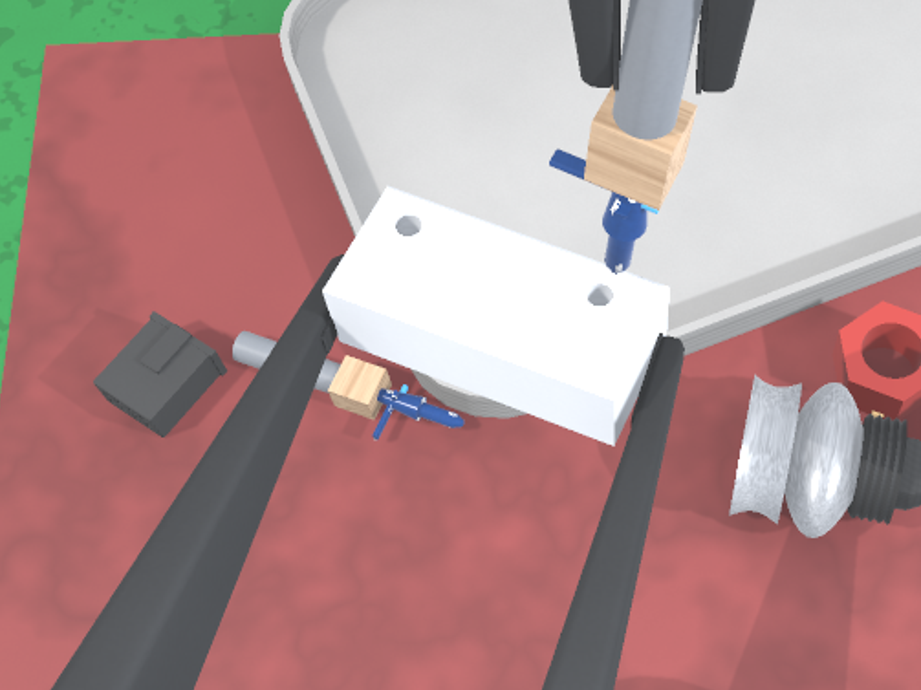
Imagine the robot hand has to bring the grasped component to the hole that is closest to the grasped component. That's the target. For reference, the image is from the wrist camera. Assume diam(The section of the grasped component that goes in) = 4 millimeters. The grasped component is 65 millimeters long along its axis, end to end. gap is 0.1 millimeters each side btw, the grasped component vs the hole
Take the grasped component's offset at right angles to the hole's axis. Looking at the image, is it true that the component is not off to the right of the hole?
No
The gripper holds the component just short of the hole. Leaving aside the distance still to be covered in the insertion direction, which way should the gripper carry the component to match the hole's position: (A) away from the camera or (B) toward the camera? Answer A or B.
B
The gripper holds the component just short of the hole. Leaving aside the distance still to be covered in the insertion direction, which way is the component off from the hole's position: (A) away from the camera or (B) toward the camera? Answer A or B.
A
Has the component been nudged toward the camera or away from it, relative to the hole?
Away from it
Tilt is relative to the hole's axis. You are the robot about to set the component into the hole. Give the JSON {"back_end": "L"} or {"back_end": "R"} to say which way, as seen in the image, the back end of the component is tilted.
{"back_end": "R"}
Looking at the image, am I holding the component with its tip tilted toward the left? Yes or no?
Yes
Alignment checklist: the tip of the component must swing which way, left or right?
right
